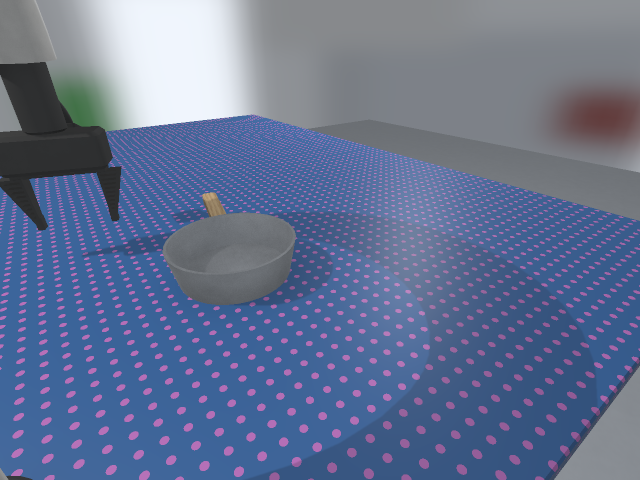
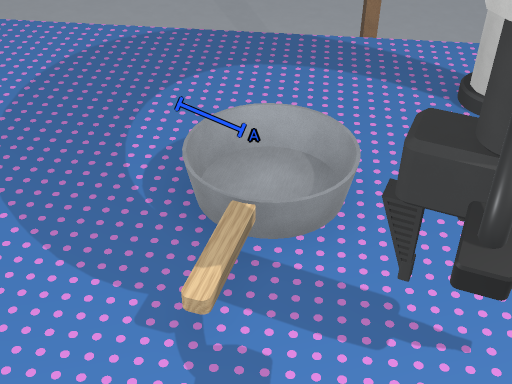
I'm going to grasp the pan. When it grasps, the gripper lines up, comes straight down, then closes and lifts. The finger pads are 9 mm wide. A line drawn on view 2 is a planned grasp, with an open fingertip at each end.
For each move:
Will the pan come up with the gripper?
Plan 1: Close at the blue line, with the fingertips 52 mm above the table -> No
